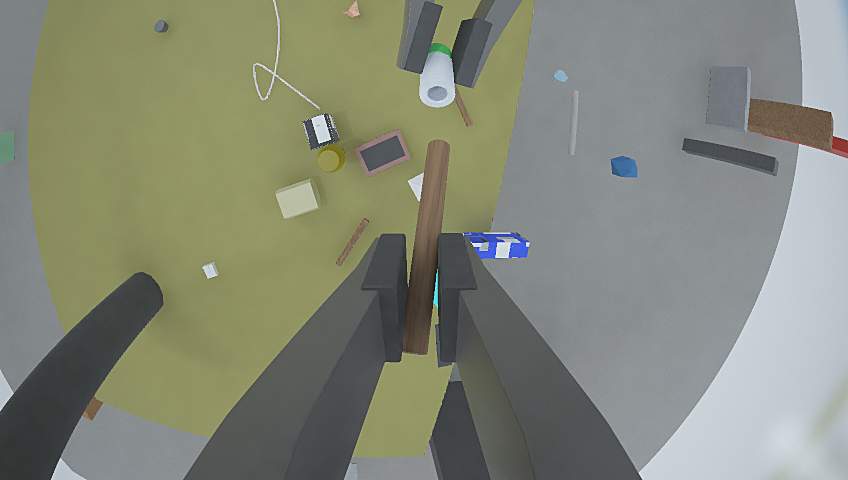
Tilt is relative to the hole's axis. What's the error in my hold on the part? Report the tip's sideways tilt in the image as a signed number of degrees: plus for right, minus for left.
7°
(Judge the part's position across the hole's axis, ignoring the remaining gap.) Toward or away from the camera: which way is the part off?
Away from the camera
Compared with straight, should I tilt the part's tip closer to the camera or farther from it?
Farther from the camera.
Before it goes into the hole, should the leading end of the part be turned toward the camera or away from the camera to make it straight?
away
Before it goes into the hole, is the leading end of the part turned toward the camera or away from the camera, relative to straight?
toward
